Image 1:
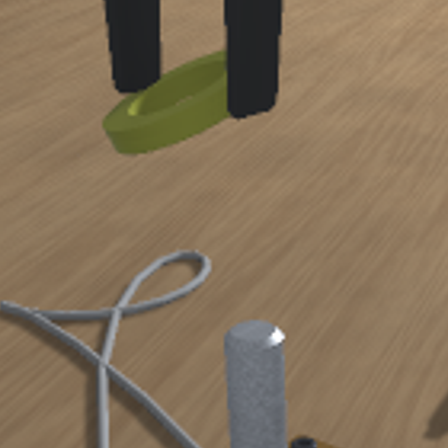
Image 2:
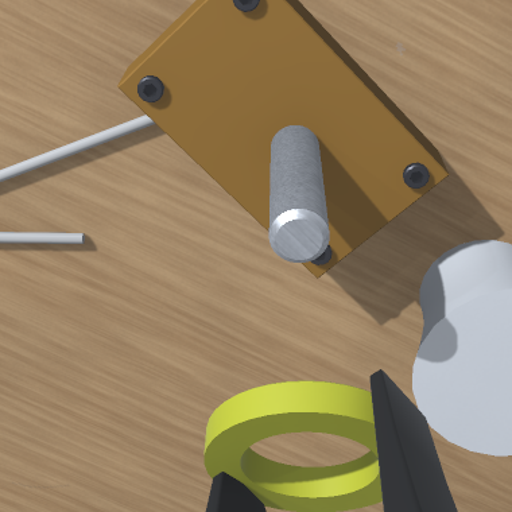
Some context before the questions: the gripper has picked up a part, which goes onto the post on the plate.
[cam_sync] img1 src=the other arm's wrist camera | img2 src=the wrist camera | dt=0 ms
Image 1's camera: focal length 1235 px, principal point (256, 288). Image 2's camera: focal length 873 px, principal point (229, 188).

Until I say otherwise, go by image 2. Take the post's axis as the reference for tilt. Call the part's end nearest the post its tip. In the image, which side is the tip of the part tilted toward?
Right
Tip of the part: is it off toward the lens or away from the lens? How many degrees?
Toward the lens, 22°
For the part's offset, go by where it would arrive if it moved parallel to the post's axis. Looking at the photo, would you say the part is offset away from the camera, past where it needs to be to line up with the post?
Yes
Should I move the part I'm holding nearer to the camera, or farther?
I should move it nearer.
